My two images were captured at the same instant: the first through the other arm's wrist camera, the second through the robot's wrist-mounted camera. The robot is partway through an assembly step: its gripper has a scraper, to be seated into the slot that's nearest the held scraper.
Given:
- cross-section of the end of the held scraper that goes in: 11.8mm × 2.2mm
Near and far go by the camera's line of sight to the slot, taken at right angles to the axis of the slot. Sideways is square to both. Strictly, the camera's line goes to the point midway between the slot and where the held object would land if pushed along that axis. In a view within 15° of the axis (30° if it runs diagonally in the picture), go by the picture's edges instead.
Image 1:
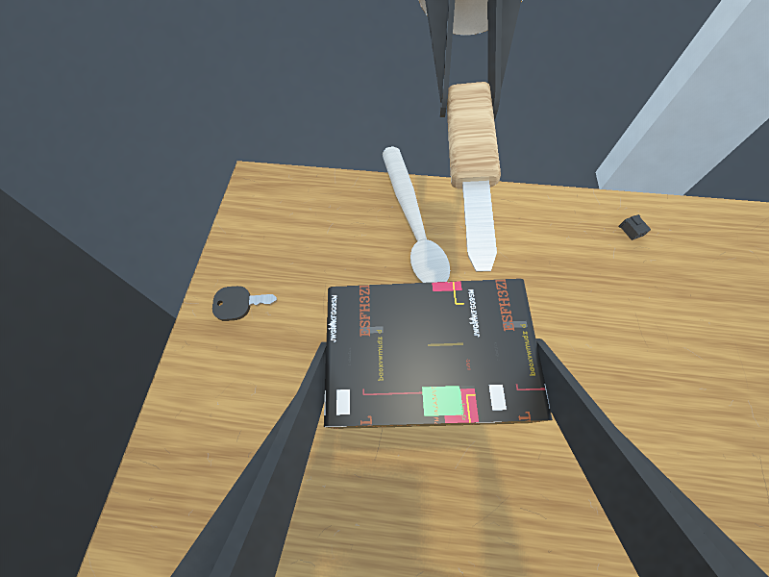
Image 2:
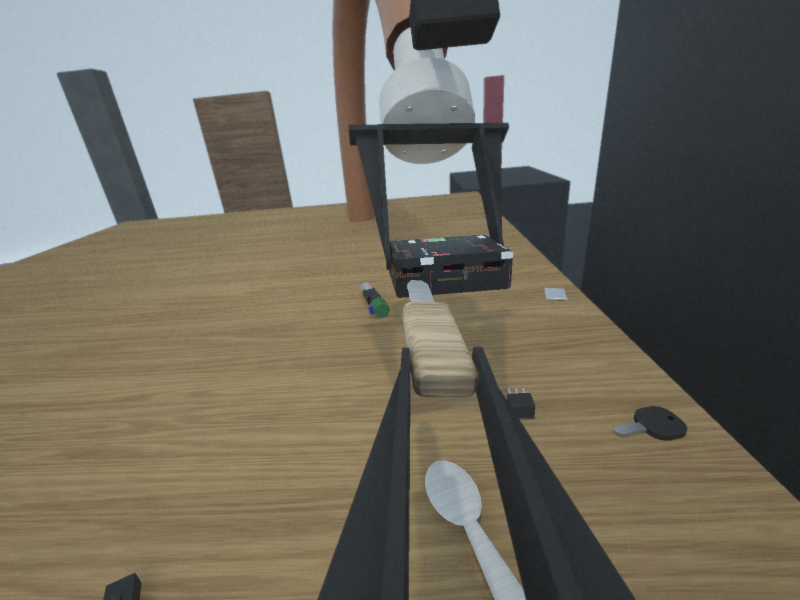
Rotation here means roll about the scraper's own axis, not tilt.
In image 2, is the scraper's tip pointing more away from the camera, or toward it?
Away
